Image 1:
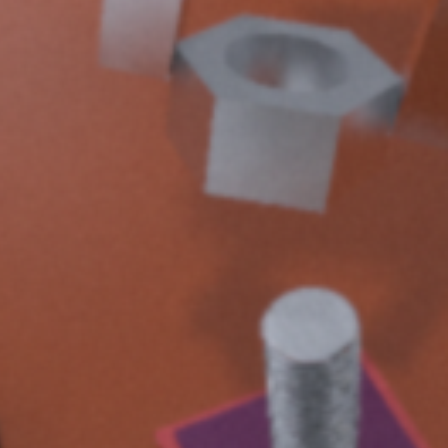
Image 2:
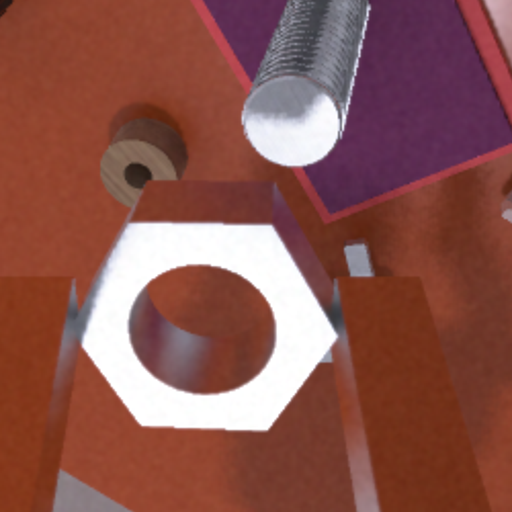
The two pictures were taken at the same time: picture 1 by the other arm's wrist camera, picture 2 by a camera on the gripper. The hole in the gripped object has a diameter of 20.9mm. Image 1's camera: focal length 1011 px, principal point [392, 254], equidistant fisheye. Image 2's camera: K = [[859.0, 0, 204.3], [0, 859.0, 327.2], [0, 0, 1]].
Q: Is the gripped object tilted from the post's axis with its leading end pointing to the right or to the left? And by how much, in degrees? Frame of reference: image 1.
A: 9° left

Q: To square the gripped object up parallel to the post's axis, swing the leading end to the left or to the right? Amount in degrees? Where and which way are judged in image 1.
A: 9° right

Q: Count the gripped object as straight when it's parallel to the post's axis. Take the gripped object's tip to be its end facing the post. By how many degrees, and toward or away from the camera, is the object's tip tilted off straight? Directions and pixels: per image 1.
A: 11 degrees, toward the camera.

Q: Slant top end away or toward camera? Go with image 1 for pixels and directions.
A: toward

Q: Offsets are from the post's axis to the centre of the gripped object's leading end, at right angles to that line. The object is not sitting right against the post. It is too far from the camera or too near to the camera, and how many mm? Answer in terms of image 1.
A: Too near to the camera, by 1.9 mm.
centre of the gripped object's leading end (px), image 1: [274, 152]
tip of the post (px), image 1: [311, 322]
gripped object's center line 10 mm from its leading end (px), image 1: [282, 99]
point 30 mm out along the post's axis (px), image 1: [309, 216]
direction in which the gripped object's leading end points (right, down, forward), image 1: [-0.19, 0.80, 0.57]
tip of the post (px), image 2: [291, 124]
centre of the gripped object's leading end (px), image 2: [211, 278]
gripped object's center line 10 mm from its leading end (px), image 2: [206, 308]
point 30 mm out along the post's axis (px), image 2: [265, 208]
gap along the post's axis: 47.2 mm
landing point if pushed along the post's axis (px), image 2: [263, 134]
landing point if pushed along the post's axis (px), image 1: [283, 330]

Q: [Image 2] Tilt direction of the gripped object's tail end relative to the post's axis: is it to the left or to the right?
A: right

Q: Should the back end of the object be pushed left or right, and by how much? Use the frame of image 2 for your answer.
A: Left, 4°
